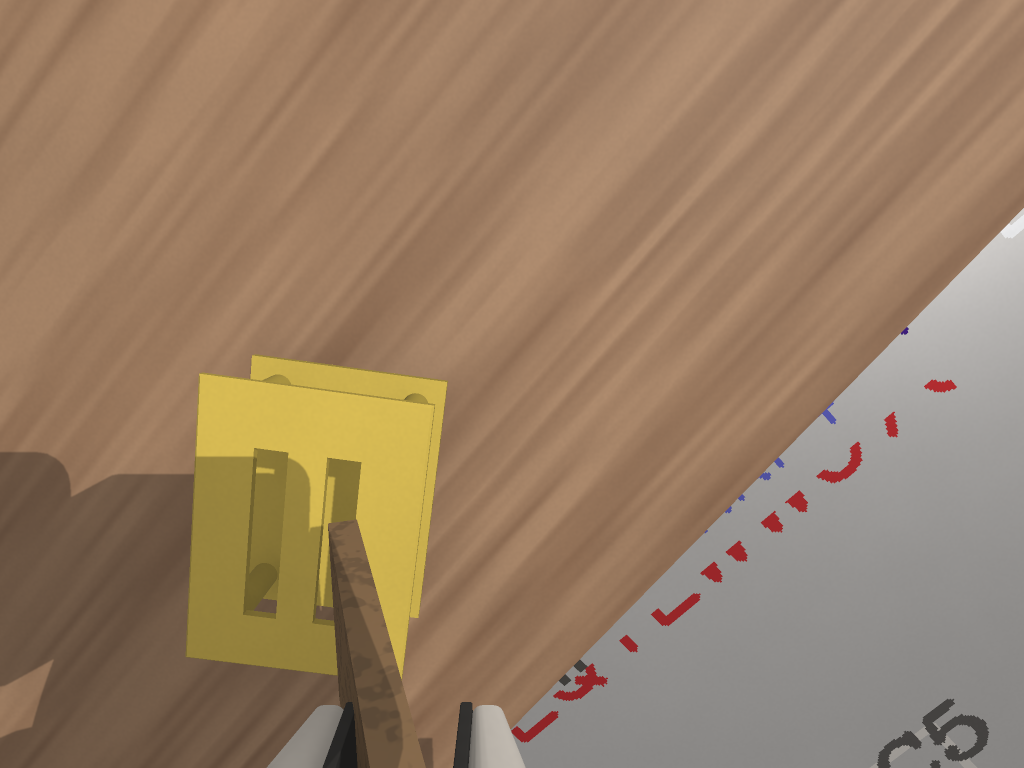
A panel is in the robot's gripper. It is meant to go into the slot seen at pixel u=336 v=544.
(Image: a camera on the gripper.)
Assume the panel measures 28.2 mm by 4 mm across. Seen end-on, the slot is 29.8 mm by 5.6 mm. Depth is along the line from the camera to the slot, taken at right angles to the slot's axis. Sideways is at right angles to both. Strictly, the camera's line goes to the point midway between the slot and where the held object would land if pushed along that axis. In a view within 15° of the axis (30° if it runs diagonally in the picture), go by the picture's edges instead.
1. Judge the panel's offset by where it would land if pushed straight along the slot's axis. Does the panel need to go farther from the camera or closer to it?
Closer to the camera, by 1.1 mm.

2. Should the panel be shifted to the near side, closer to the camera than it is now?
Yes

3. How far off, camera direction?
1.1 mm too far from the camera.

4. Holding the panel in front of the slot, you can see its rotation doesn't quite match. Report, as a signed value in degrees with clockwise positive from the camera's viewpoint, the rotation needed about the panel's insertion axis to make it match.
+8 degrees

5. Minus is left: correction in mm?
-6.3 mm

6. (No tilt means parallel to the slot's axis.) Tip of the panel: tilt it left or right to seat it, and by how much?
Right by 19°
